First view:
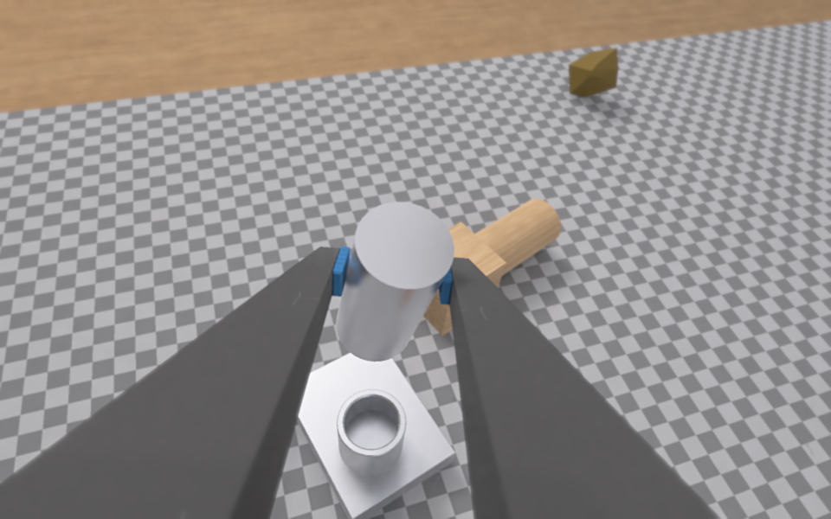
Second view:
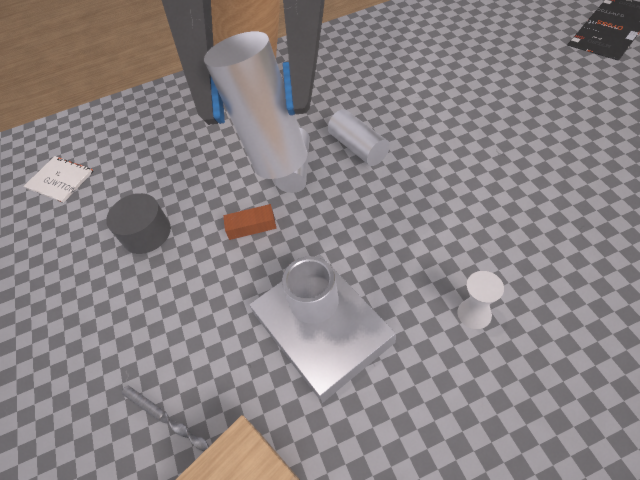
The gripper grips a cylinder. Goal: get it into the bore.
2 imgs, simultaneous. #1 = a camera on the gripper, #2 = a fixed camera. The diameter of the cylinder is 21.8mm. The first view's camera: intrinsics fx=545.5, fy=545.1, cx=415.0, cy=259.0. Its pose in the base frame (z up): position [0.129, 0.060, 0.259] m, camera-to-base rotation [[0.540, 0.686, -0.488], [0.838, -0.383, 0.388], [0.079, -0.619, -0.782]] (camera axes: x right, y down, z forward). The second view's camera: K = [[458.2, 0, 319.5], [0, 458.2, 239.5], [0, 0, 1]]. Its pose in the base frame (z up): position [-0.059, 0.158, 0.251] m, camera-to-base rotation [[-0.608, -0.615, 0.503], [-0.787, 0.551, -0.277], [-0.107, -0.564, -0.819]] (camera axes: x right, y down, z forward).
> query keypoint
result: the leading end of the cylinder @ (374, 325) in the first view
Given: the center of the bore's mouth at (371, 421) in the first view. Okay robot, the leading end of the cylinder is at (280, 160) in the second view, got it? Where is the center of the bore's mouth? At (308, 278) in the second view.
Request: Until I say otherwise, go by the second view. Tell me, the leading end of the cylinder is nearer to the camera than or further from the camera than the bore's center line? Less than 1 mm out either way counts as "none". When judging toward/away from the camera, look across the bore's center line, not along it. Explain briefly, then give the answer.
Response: The second view: bottom at (280, 160), bore at (308, 278)
The first view: bottom at (374, 325), bore at (371, 421)
Let g be the gap along the axis, d the offset away from the second view's camera, and s the offset to the right in the second view
s ≈ 1.1 mm
In the second view it looks 47.3 mm out along the axis: 0.51 g + 0.86 d = 47.3
In the first view it looks 26.3 mm out along the axis: 0.37 g - 0.92 d - 0.13 s = 26.3
Solving: g = 84.1 mm, d = 5.1 mm
Answer: Further
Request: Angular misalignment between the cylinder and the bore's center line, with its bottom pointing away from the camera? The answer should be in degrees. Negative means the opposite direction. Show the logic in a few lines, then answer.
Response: If it were straight, the cylinder would be seen about 46° from end-on
It's seen about 55° from end-on
Its back end leans 55 - 46 = 9° further from the camera, so its bottom points nearer to the camera
Answer: -9
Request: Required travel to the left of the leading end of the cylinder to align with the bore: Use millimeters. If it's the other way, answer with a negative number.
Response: 1.1
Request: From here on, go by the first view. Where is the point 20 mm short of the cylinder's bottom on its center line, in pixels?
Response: (385, 294)
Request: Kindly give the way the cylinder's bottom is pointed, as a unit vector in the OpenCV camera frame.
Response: [-0.21, 0.49, 0.85]
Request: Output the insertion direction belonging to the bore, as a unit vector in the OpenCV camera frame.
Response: [-0.08, 0.62, 0.78]
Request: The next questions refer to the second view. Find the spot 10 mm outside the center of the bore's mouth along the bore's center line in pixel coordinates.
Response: (305, 268)
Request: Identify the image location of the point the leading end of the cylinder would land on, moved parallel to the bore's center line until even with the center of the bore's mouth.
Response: (308, 270)
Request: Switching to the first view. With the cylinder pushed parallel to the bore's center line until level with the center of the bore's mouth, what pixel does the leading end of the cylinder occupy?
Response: (370, 433)
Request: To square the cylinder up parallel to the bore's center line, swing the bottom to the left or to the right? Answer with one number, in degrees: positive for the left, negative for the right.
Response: -8
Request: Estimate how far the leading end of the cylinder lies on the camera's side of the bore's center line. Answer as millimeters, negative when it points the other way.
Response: 5.2
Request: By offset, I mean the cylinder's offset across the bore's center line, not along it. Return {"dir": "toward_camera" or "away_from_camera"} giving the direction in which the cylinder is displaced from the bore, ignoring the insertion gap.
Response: {"dir": "toward_camera"}
